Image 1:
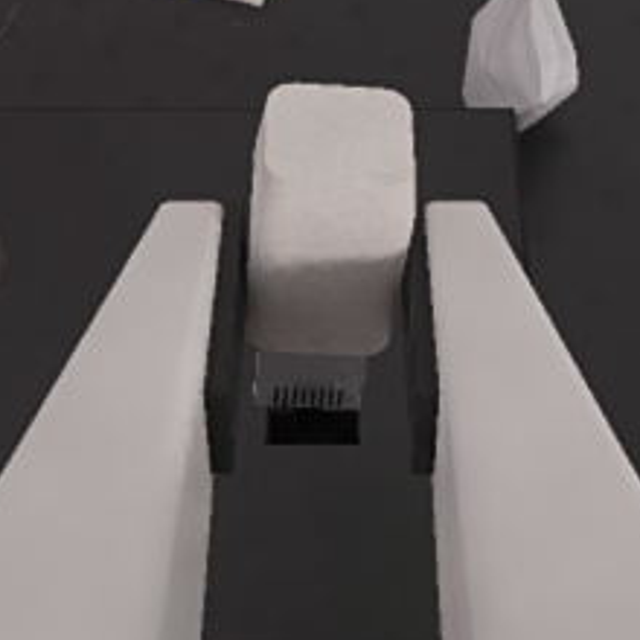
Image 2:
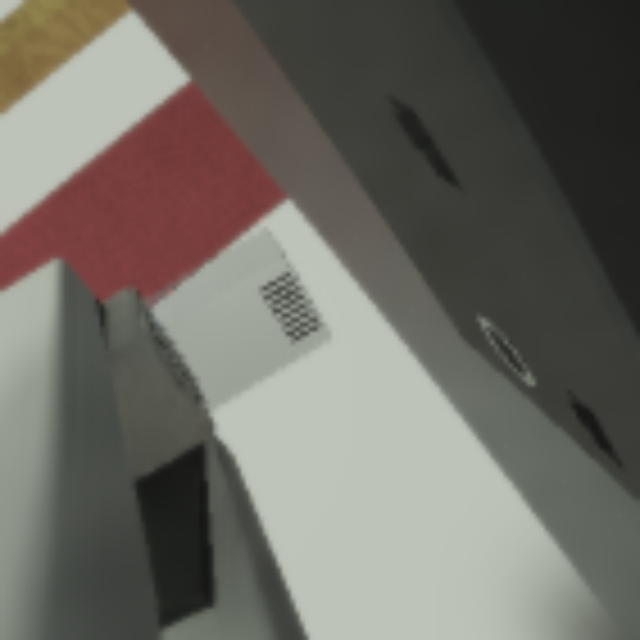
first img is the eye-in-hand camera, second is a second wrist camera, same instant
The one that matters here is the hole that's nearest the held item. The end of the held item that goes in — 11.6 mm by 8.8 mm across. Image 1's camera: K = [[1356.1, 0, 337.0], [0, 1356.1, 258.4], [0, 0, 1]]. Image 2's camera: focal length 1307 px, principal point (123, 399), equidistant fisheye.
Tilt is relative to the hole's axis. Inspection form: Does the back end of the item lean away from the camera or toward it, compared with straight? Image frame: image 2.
The back end leans 2.6° away from the camera.

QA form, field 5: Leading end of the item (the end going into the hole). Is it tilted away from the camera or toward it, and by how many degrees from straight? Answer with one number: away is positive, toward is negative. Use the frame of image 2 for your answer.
-2.6°

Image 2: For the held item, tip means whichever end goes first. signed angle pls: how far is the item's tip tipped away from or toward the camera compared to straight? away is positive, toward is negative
-2.6°

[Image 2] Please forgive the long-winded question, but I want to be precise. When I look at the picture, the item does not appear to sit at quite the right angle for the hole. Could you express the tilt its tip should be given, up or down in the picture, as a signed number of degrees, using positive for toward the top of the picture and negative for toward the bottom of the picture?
+7.6°

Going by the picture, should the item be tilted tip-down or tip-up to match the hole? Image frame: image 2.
tip-up

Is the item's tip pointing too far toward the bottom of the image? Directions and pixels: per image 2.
Yes

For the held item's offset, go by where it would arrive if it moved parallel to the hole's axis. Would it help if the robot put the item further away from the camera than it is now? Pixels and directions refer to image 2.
Yes

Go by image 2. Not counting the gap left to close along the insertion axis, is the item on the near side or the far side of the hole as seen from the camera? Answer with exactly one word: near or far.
near

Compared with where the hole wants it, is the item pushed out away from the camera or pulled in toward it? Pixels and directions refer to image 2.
Pulled in

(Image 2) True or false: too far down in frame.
True

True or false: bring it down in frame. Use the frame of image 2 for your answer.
False

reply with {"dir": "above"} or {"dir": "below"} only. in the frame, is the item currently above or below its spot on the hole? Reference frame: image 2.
{"dir": "below"}
